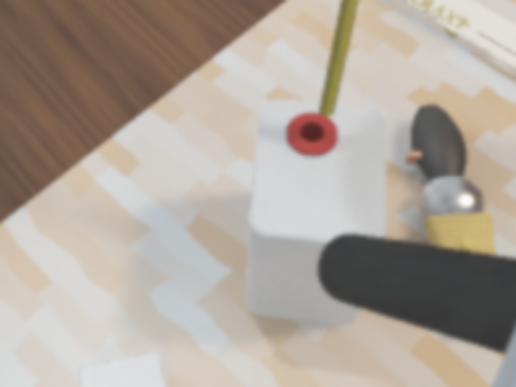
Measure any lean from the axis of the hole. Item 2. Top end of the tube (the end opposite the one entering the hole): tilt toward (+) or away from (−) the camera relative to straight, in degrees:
-21°
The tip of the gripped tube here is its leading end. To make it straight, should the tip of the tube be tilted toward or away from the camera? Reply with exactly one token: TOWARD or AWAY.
AWAY
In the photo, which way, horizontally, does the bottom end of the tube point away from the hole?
Left
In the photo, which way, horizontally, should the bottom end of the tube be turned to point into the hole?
Right
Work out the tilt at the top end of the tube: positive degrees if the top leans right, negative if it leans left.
+3°
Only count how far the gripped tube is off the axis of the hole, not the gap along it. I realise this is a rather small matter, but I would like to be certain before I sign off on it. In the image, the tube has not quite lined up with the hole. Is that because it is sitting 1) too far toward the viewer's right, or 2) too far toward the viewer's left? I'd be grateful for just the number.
1
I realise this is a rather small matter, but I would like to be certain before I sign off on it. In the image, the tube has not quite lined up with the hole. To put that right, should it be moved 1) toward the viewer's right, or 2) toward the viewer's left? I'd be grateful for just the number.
2
